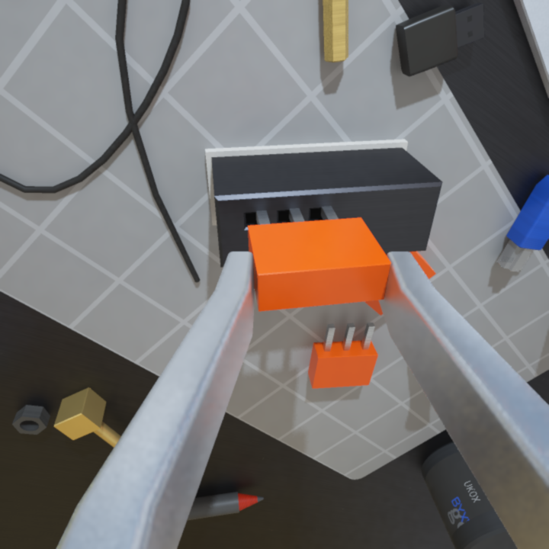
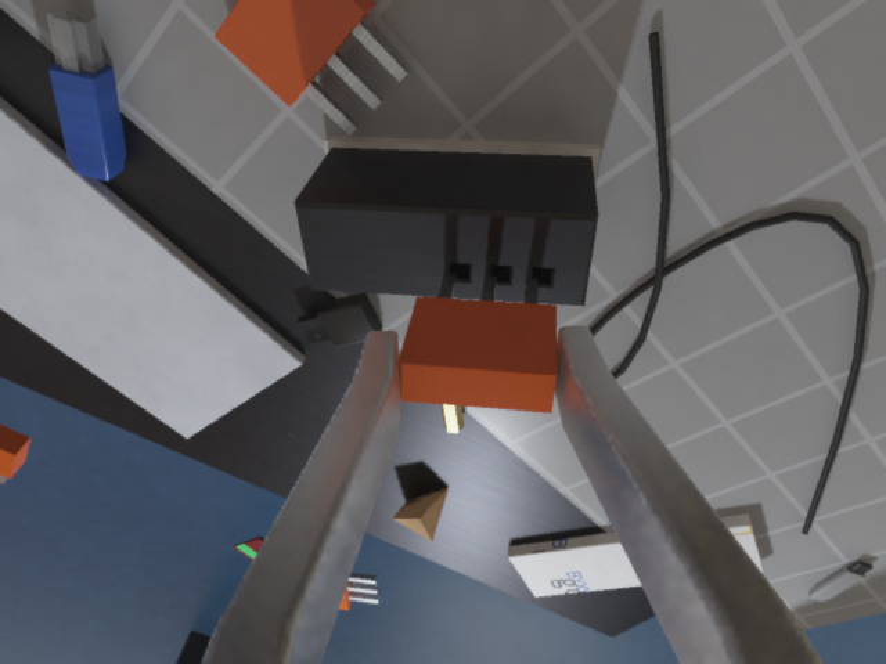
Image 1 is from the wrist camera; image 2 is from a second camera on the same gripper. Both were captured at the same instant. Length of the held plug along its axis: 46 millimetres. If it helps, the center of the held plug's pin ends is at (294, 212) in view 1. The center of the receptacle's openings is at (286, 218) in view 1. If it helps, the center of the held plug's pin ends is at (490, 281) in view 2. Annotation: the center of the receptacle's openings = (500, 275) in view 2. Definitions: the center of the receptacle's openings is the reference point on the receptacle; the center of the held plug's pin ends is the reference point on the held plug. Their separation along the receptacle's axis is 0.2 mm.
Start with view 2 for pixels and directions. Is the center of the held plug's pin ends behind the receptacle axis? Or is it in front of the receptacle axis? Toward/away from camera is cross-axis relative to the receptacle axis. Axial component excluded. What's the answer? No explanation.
behind
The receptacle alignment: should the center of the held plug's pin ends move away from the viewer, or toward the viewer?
toward
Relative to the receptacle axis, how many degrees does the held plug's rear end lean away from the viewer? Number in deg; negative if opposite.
0
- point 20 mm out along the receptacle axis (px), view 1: (296, 246)
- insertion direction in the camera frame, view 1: [-0.15, -0.57, 0.81]
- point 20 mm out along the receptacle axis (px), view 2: (495, 316)
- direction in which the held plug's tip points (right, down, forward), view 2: [0.13, -0.64, 0.76]
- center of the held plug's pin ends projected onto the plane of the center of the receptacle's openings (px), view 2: (490, 280)
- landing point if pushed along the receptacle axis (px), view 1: (293, 212)
